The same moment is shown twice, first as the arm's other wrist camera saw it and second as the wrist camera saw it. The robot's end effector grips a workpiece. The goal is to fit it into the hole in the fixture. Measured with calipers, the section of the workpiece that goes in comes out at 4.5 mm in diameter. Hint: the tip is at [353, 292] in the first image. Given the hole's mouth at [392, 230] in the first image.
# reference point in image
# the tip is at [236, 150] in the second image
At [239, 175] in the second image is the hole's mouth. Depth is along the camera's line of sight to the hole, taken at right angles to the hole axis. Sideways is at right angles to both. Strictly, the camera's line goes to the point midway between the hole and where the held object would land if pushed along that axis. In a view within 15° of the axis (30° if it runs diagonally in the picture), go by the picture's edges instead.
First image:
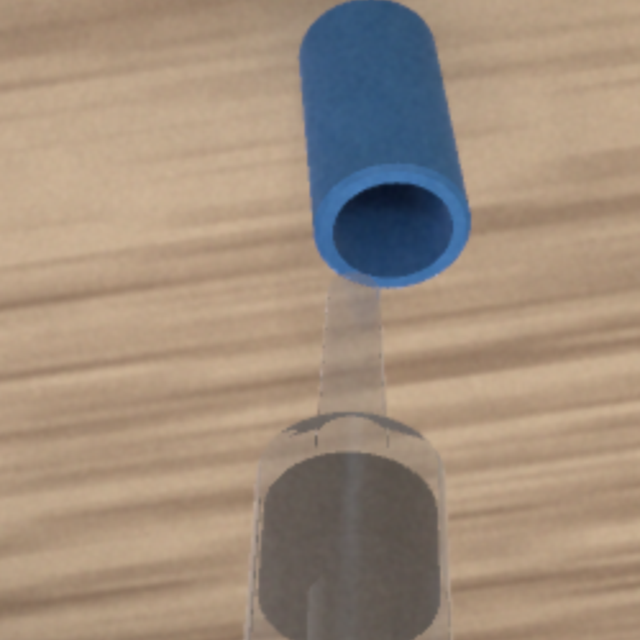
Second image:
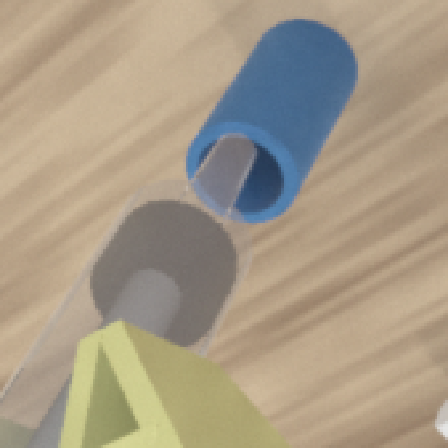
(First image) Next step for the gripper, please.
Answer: Tilt the workpiece's back end 5 deg to the right, pivoting on its tip. Shift the workpiece 3.2 mm to the right and 2.8 mm toward the viewer. Then slide it straight in.
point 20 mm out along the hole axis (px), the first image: [424, 444]
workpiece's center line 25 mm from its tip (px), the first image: [349, 593]
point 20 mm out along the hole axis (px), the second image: [166, 297]
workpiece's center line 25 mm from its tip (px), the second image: [154, 293]
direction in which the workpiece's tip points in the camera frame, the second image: [0.38, -0.50, 0.78]
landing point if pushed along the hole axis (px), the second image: [244, 136]
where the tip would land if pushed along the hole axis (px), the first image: [351, 268]
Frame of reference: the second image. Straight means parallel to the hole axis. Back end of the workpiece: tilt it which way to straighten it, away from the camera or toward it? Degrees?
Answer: Away from the camera, 5°
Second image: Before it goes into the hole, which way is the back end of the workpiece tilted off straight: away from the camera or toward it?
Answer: The back end is tilted 5° toward the camera.
